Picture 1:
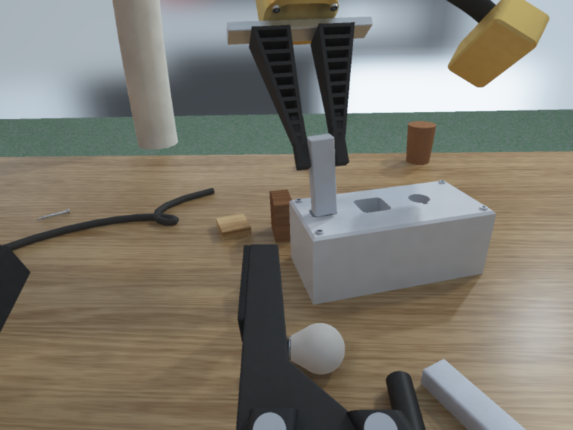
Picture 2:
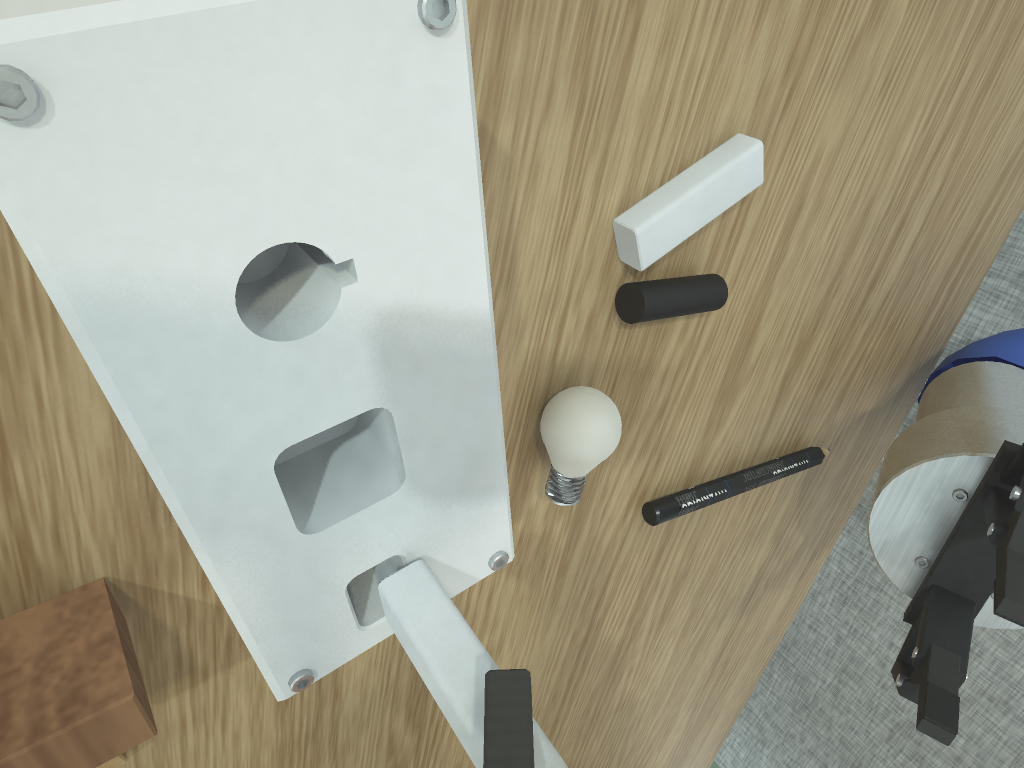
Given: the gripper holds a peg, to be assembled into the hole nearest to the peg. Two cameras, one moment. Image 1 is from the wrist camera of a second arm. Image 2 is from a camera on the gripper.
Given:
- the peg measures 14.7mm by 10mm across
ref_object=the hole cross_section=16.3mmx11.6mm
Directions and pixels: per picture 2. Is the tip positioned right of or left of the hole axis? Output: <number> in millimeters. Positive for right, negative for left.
3.9

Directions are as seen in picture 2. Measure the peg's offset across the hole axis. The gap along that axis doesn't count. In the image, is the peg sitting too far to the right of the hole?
Yes
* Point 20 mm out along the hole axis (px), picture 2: (432, 672)
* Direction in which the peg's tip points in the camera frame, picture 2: [-0.57, -0.54, 0.62]
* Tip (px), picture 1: (324, 211)
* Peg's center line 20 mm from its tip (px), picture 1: (322, 182)
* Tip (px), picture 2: (404, 589)
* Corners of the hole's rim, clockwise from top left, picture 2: (345, 584), (401, 553), (413, 601), (362, 632)
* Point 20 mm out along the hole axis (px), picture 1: (322, 182)
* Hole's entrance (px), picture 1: (322, 211)
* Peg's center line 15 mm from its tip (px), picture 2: (442, 649)
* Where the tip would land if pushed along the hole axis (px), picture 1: (324, 214)
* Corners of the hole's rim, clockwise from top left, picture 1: (307, 209), (331, 206), (337, 213), (313, 217)

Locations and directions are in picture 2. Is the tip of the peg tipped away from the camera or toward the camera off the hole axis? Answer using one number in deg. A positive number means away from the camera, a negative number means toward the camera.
-3

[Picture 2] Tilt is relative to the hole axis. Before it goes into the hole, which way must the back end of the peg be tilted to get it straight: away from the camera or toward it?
The back end must be tilted 3° toward the camera.
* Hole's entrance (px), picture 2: (381, 593)
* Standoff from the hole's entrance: 1.7 mm
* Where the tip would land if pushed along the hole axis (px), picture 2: (400, 583)

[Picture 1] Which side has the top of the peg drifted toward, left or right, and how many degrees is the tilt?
Left, 3°

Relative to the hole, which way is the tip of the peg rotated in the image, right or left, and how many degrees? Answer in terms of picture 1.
Right, 3 degrees

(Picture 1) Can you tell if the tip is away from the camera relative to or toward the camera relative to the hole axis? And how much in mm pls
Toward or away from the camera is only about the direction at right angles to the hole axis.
3.9 mm toward

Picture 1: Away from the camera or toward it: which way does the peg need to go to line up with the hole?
away
